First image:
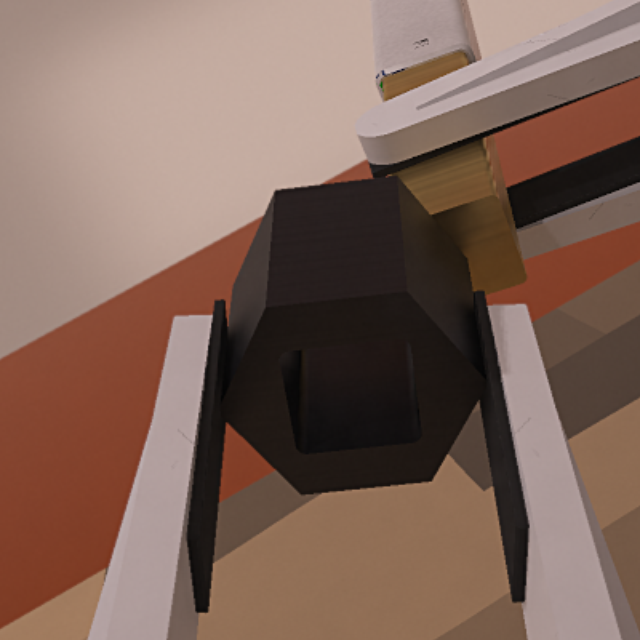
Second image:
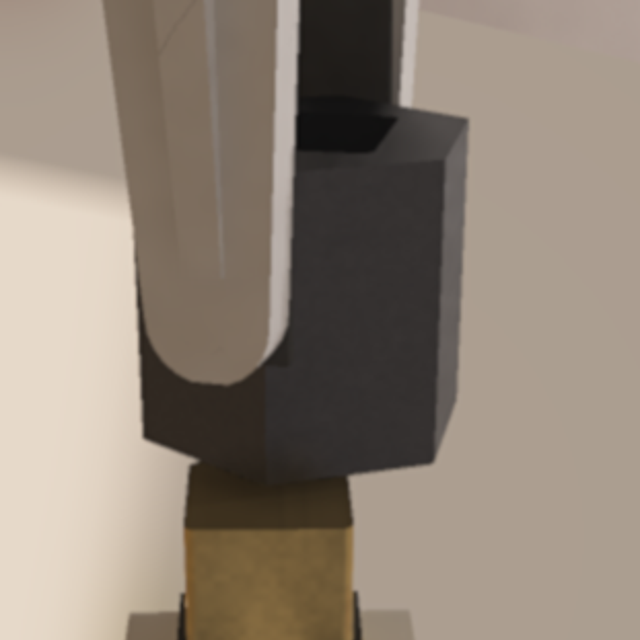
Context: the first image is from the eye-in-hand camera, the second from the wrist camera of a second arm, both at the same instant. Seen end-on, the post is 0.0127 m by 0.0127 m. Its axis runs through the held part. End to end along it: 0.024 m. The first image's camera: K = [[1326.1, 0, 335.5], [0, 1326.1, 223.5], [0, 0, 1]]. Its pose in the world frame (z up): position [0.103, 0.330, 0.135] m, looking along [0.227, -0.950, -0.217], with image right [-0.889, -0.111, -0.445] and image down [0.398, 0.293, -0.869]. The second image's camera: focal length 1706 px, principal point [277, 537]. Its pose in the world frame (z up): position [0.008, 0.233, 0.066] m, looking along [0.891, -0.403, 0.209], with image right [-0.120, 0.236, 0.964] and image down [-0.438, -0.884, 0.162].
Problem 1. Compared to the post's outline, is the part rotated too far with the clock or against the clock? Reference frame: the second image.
with
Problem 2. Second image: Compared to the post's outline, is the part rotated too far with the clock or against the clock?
with
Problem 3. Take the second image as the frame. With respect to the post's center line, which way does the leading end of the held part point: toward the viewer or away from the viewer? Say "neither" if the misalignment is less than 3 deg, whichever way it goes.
neither
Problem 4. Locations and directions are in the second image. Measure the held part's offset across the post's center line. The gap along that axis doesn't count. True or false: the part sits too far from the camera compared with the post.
True
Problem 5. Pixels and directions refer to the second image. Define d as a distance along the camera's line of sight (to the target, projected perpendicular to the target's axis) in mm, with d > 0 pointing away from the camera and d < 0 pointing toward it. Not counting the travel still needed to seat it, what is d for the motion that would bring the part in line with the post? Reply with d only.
-12.8
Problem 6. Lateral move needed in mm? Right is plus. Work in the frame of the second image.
-2.9 mm
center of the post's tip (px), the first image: [461, 254]
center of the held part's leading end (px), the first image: [349, 271]
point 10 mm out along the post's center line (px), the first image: [468, 301]
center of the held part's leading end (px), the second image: [303, 421]
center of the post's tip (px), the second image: [268, 494]
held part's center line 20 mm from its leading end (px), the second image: [303, 185]
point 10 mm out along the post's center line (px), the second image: [267, 372]
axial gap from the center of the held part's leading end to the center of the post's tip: 0.7 mm
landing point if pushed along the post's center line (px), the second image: [303, 429]
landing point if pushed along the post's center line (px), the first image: [349, 267]
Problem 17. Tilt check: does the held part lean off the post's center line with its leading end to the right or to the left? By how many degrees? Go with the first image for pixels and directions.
0.0 deg
